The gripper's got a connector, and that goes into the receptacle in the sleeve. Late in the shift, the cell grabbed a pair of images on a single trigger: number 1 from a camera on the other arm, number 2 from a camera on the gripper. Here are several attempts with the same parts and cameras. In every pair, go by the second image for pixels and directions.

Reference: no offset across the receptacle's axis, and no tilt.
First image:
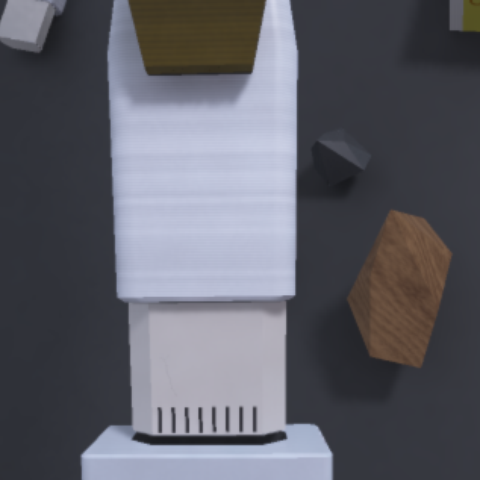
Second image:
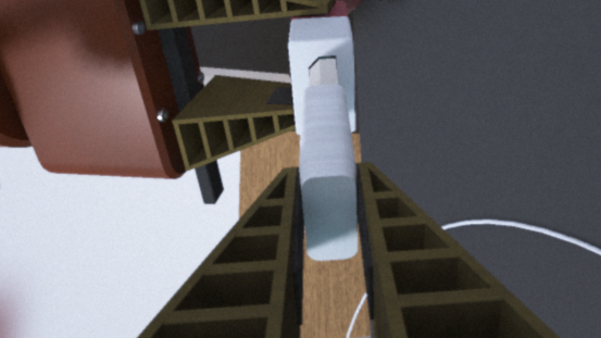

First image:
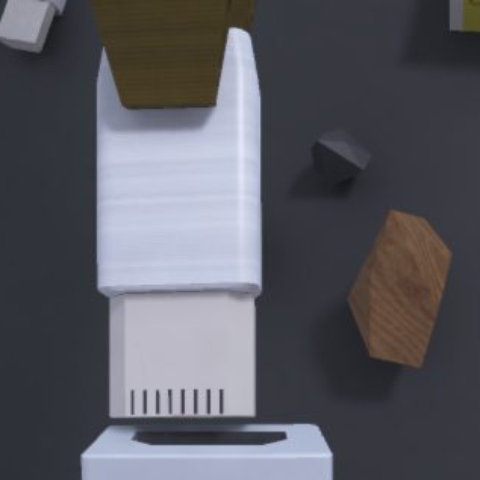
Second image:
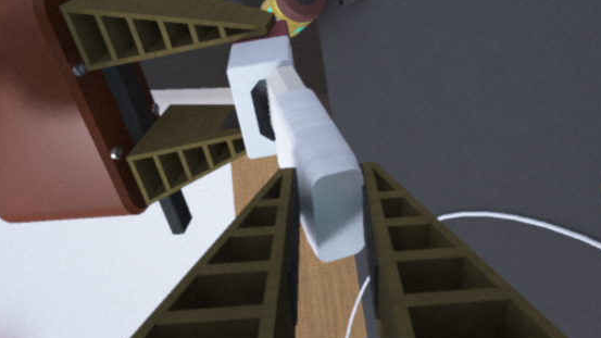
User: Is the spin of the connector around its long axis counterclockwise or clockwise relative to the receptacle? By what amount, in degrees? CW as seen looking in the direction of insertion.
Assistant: Clockwise, 4.9°

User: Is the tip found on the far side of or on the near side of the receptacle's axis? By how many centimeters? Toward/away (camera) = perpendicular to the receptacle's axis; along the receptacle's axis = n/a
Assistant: Near side, 0.49 cm

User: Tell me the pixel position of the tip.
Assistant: (281, 99)
